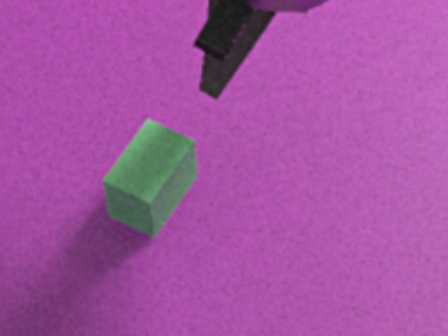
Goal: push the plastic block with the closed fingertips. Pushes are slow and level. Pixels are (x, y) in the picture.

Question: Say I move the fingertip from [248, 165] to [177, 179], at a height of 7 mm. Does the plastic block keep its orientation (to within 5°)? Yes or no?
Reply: No
